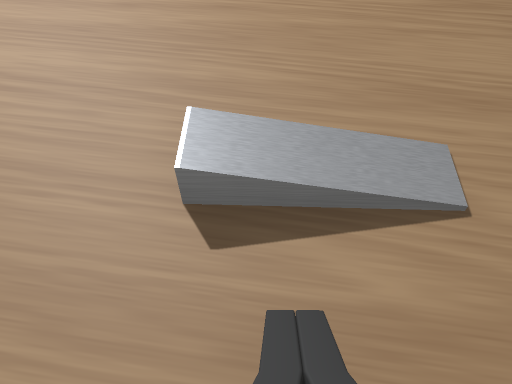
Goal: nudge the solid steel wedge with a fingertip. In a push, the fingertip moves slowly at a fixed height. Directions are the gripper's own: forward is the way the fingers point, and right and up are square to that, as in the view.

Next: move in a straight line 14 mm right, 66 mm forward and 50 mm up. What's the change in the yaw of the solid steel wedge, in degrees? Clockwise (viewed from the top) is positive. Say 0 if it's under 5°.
-26

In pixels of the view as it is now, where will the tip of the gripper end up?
[320, 136]
